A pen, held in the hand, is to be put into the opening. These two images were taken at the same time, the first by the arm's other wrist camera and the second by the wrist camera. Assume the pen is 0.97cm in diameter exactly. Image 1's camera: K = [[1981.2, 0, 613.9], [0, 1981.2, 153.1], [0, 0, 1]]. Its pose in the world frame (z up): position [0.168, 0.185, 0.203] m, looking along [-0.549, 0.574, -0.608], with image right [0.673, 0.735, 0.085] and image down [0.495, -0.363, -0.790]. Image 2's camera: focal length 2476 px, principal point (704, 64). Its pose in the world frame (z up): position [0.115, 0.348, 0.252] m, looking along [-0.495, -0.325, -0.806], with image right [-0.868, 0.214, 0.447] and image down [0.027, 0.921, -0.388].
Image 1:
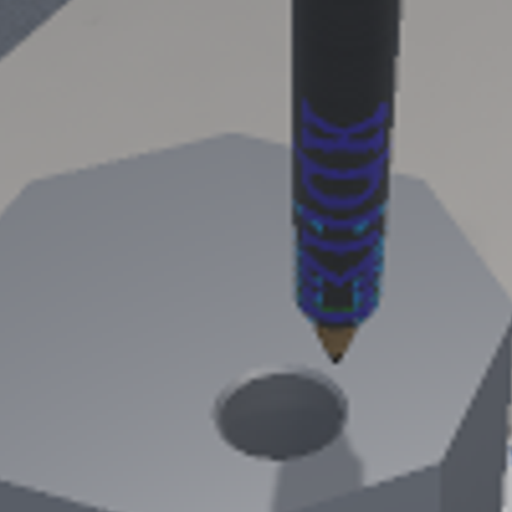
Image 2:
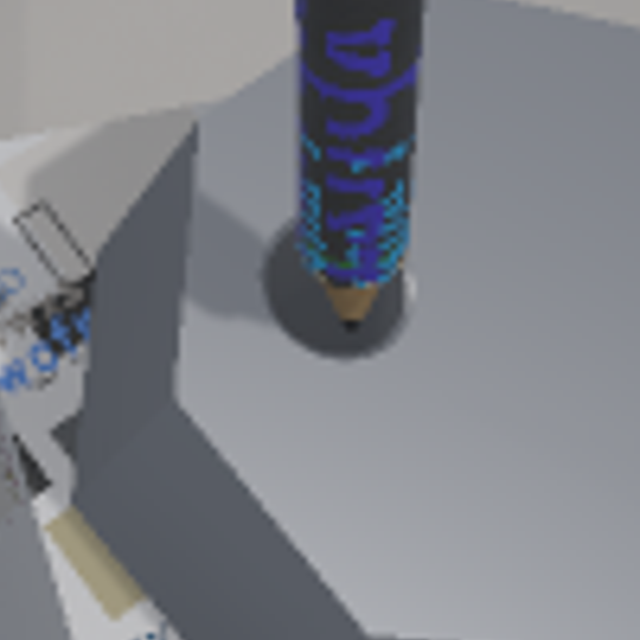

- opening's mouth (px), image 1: (281, 410)
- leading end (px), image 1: (335, 360)
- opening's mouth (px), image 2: (339, 282)
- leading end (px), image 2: (351, 327)
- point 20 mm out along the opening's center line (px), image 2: (410, 213)
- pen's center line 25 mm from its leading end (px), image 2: (354, 200)
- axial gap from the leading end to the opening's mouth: 0.62 cm
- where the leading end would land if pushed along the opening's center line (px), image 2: (330, 346)
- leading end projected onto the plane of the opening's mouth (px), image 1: (335, 397)

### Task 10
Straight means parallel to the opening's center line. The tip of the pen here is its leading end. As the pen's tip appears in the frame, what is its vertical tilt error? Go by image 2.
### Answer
Tip tilted down

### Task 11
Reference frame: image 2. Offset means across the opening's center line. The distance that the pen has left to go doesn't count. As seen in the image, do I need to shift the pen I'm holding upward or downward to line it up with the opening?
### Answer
upward

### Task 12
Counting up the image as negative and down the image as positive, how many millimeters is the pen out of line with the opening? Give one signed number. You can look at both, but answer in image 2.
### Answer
+6.8 mm

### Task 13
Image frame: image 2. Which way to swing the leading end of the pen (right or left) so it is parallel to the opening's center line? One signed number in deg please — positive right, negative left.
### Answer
-19

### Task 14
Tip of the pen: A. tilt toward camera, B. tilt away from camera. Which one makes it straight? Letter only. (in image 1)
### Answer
A

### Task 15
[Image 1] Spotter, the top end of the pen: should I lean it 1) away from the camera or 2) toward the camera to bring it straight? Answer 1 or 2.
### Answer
1
